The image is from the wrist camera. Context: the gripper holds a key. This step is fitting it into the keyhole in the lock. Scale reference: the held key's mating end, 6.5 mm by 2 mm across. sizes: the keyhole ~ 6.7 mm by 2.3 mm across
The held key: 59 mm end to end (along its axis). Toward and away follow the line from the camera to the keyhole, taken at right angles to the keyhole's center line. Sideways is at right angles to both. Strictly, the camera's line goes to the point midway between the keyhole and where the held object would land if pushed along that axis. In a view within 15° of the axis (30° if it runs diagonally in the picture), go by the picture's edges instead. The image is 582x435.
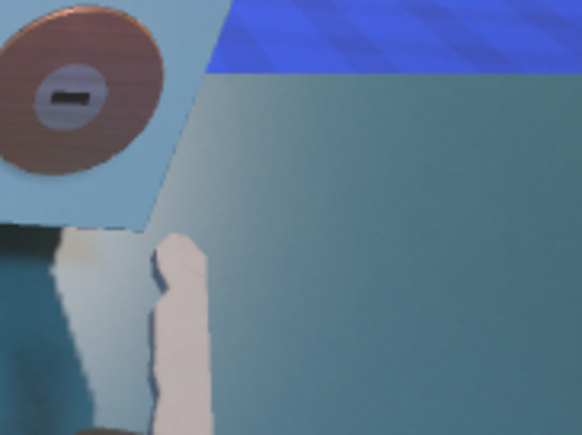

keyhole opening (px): [70, 98]
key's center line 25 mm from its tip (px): [177, 400]
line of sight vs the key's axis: 47.7°
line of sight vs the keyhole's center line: 28.5°
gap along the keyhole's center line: 52.1 mm
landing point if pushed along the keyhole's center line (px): [86, 74]

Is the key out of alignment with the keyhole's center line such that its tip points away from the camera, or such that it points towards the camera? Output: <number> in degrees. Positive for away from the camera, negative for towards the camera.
-6.6

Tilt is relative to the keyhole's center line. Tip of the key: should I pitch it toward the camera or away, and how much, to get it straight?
Away, 6.6°

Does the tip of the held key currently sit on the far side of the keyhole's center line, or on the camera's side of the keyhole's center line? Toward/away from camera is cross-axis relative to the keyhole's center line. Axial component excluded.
camera's side

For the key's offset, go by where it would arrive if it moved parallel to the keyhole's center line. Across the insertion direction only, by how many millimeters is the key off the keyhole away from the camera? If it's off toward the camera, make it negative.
-2.4 mm

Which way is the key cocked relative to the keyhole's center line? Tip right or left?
right

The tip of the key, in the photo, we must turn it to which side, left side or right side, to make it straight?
left
